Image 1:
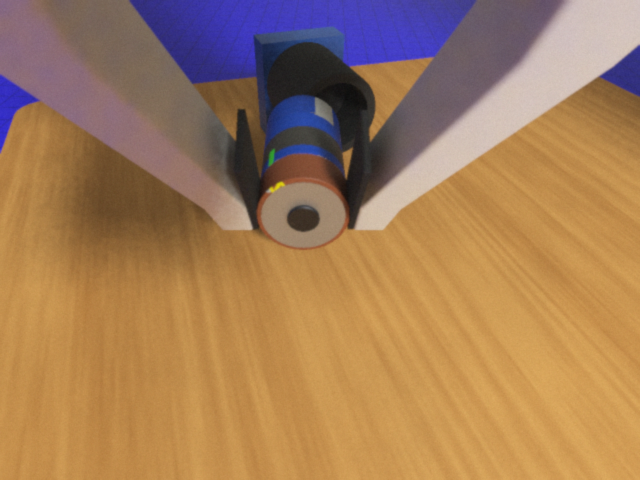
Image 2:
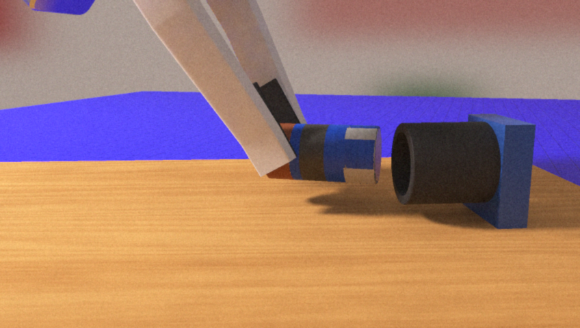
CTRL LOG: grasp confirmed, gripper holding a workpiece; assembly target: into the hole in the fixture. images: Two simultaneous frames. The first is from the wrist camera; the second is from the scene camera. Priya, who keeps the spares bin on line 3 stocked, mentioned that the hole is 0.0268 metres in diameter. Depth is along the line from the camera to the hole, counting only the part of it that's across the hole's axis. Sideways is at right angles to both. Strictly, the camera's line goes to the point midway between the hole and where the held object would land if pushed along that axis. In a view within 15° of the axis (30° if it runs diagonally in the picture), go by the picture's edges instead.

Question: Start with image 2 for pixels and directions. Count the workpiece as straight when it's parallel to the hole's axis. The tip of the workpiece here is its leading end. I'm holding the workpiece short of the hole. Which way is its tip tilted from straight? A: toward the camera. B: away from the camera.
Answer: A
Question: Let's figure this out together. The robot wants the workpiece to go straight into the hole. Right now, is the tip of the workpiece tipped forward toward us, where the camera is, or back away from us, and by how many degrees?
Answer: Forward toward us, 20 degrees.
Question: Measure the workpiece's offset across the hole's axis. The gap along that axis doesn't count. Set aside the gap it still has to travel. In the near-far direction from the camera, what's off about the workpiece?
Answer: It's too far from the camera.
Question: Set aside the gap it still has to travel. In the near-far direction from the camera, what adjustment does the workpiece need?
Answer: Move it nearer the camera.
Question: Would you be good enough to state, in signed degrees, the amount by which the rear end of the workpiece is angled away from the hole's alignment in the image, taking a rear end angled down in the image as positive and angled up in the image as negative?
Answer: -4°
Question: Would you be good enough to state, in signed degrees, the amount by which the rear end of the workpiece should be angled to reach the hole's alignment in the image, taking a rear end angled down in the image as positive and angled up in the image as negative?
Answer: +4°
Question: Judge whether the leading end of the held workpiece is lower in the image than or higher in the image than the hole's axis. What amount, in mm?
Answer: Higher, 4.0 mm
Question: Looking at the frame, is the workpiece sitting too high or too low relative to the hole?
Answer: Too high
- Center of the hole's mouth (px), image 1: [336, 117]
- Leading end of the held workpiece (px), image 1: [303, 129]
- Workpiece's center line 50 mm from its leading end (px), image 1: [303, 217]
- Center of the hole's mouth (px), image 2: [401, 163]
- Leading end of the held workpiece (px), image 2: [378, 154]
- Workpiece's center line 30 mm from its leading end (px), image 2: [312, 152]
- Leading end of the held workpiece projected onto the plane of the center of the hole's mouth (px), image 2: [391, 154]
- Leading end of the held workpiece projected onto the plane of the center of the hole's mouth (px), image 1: [297, 121]
